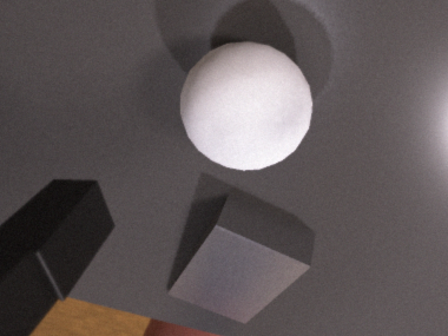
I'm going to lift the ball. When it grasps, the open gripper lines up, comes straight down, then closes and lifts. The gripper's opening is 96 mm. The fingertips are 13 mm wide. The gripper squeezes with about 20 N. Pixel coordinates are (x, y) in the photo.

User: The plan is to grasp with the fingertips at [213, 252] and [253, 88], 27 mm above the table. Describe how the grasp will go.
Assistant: A finger hits the ball on the way in.
